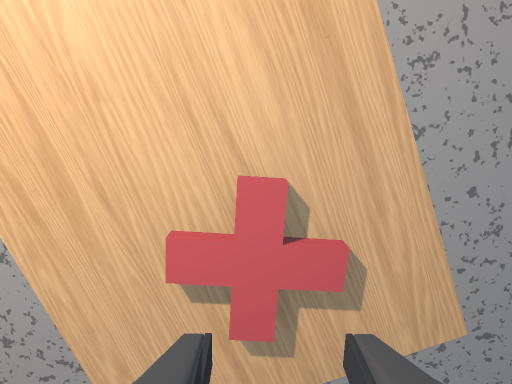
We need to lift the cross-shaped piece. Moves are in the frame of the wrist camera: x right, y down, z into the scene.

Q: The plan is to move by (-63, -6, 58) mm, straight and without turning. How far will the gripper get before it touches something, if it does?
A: All the way
